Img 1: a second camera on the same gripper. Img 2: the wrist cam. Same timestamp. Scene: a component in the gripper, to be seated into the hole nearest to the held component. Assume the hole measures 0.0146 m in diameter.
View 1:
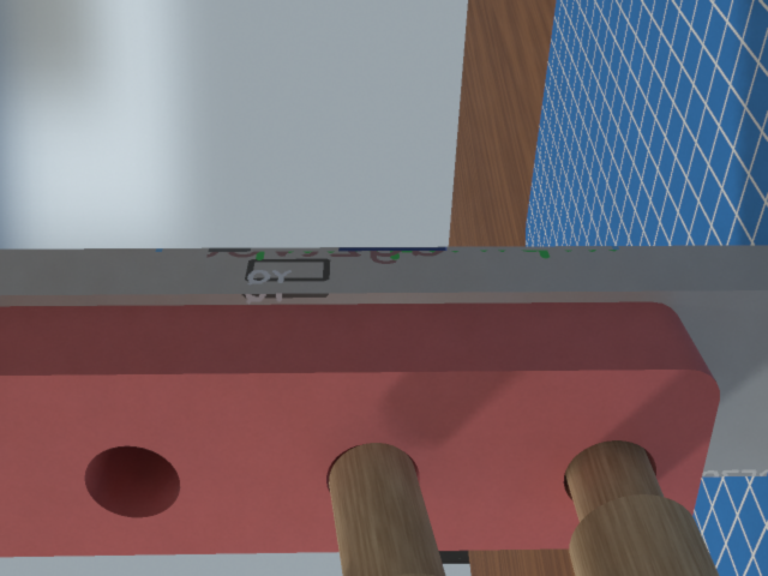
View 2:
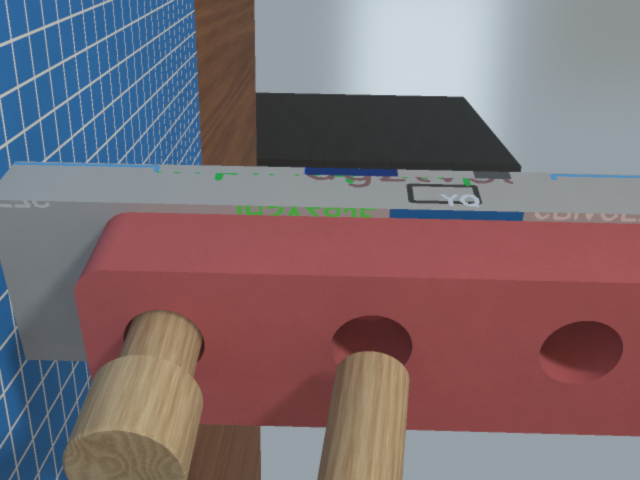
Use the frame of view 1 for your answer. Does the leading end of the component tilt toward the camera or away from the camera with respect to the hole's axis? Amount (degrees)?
Away, 5 degrees
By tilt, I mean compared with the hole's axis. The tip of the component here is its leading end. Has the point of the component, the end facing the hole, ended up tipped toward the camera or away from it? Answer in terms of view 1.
Away from it
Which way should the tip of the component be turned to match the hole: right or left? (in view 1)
Right
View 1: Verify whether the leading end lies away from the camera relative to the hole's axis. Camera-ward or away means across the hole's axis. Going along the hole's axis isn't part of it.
No
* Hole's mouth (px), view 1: (373, 479)
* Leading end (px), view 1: (372, 479)
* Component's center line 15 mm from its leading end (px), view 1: (386, 545)
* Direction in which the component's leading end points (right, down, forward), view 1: [-0.14, -0.42, 0.90]
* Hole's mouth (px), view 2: (371, 347)
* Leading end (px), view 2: (372, 377)
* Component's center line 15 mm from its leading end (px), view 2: (363, 446)
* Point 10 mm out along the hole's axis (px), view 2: (373, 386)
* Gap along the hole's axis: 3.9 mm
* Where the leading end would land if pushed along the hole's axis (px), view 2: (371, 362)
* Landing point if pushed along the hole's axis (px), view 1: (371, 462)
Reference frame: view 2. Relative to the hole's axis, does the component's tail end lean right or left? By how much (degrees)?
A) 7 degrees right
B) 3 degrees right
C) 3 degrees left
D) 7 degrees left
D
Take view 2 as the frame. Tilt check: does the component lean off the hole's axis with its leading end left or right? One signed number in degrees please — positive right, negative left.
7
